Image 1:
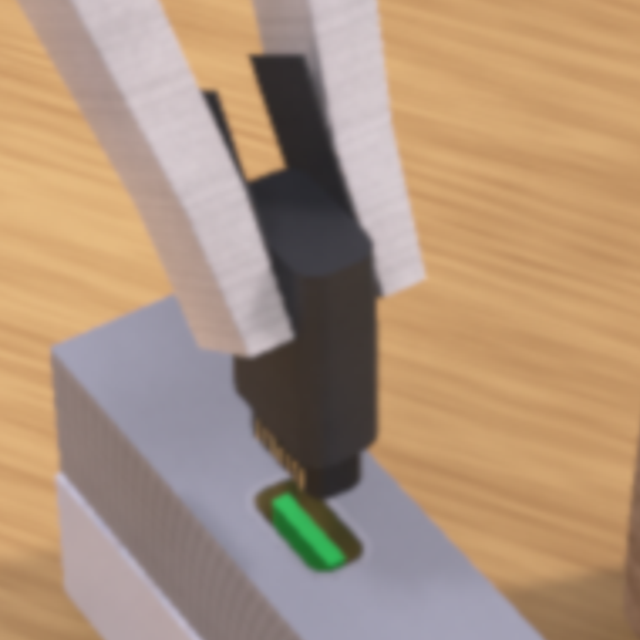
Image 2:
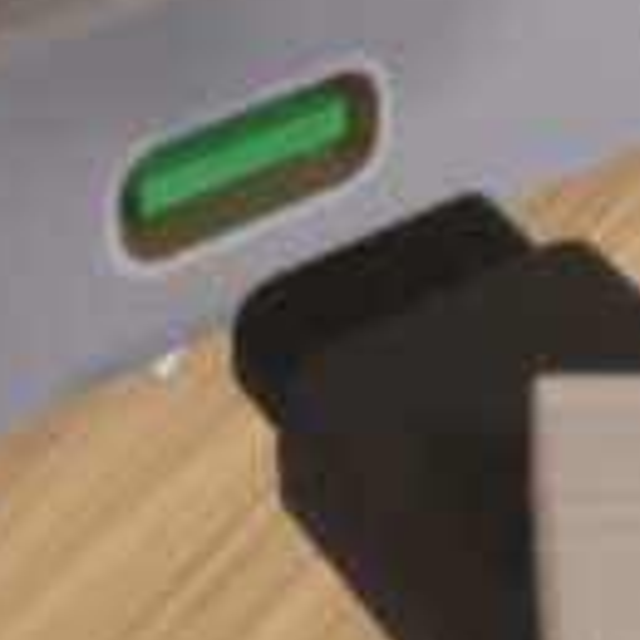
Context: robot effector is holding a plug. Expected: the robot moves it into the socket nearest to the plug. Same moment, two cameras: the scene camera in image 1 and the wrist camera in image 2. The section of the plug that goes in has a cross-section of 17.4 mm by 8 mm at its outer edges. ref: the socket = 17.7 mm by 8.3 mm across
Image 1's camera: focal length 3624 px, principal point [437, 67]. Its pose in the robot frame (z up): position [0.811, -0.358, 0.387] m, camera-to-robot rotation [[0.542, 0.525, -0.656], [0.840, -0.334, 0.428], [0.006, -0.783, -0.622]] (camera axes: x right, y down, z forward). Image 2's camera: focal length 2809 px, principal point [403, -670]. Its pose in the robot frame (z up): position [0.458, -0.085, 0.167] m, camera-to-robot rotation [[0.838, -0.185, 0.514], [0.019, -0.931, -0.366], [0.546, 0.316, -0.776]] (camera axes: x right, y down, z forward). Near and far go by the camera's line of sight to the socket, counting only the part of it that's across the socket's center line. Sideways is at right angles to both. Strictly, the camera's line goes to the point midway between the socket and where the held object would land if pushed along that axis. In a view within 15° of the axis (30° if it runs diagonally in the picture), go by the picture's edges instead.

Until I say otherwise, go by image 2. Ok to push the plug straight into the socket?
Yes. It's lined up and straight, so slide it straight in.
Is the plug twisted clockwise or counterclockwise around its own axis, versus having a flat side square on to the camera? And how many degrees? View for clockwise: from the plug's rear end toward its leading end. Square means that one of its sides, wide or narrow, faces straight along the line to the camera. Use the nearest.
clockwise, 31°
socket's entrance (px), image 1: [308, 525]
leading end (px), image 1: [306, 454]
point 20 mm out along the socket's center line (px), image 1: [305, 413]
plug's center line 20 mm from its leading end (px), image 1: [303, 338]
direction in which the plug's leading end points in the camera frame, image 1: [-0.01, 0.78, 0.62]
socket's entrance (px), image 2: [252, 165]
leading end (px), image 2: [365, 289]
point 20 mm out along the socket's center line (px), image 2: [440, 368]
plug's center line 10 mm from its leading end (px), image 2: [465, 399]
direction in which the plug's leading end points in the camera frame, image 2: [-0.54, -0.32, 0.78]
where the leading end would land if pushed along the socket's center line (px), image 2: [250, 165]
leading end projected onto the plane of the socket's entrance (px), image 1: [308, 524]
